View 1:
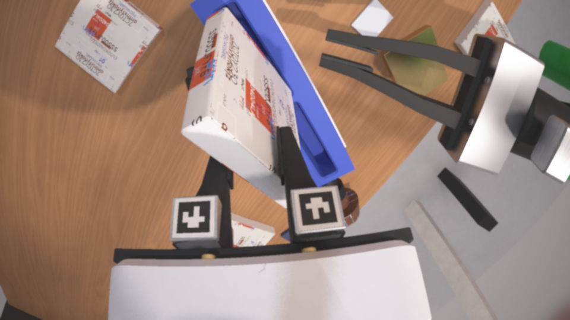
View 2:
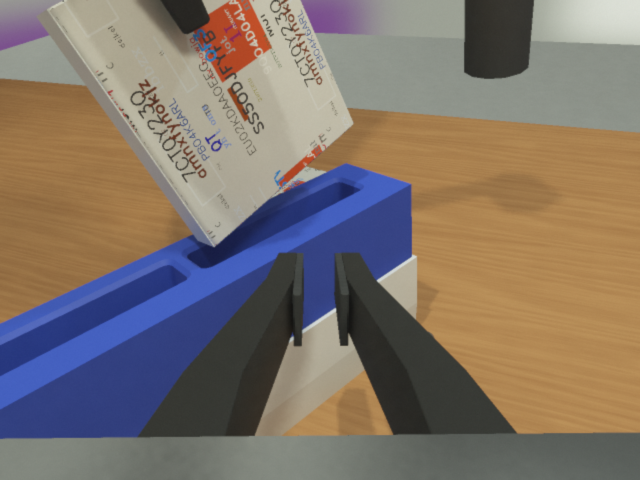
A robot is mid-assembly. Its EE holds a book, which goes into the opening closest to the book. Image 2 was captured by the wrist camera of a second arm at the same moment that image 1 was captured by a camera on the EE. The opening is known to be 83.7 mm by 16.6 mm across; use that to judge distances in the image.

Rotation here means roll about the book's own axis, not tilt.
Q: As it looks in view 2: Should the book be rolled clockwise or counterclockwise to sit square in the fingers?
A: Clockwise

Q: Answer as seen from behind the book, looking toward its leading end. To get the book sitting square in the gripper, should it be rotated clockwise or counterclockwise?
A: Clockwise

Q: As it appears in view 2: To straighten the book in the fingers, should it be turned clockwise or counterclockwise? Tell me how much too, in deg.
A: 29° clockwise
